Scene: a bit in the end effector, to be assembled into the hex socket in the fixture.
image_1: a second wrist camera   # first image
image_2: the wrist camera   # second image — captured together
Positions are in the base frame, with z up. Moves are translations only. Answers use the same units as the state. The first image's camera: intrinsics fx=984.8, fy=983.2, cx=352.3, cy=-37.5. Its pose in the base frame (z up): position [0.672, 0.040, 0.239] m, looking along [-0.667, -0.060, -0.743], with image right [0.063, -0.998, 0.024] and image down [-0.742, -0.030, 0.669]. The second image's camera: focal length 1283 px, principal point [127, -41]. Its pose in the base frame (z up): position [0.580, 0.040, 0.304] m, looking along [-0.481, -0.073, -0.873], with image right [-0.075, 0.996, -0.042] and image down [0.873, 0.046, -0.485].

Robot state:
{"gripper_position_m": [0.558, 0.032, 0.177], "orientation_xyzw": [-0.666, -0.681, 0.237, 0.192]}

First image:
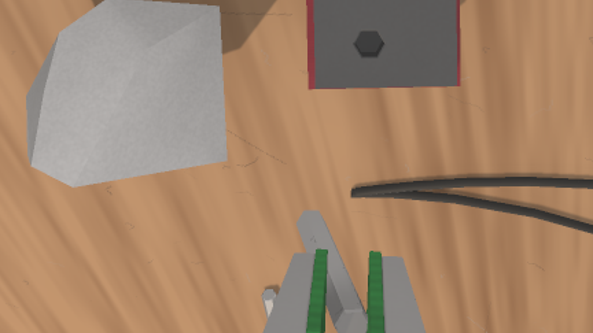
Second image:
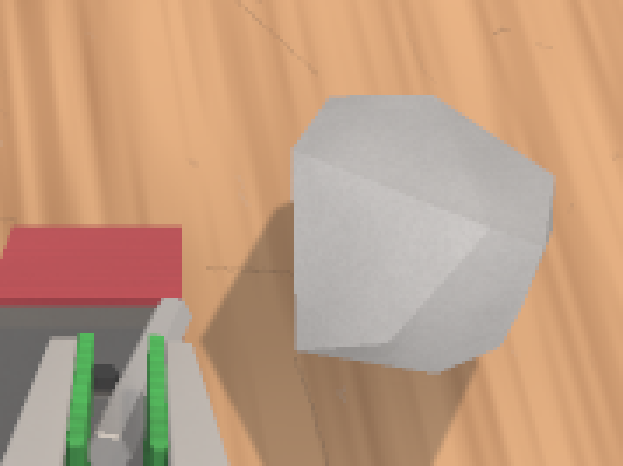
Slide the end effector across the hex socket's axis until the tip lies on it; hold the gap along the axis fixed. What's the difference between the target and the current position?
[0.018, -0.009, -0.014]
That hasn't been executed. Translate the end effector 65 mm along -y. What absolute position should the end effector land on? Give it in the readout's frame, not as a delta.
[0.558, -0.033, 0.177]
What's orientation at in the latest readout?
[-0.666, -0.681, 0.237, 0.192]
